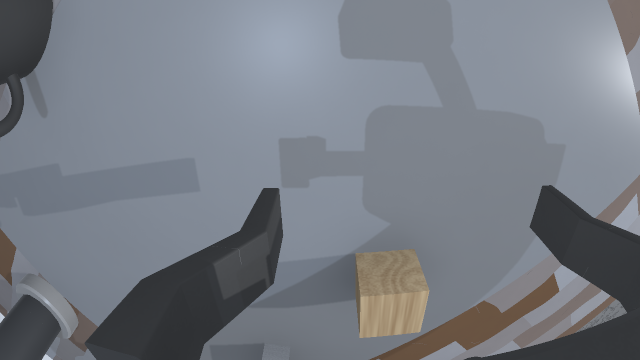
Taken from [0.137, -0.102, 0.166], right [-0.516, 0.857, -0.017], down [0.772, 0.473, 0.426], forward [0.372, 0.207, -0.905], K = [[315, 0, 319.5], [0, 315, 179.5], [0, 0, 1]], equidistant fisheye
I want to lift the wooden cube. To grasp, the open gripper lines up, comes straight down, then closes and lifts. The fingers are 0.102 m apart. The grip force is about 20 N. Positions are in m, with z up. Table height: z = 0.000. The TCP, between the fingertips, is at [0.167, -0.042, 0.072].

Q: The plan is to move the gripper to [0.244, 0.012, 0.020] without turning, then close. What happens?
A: It's held firmly, and lifts cleanly.

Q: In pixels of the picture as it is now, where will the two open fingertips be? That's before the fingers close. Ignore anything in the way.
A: [310, 295] and [459, 288]

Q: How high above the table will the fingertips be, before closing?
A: 0.020 m
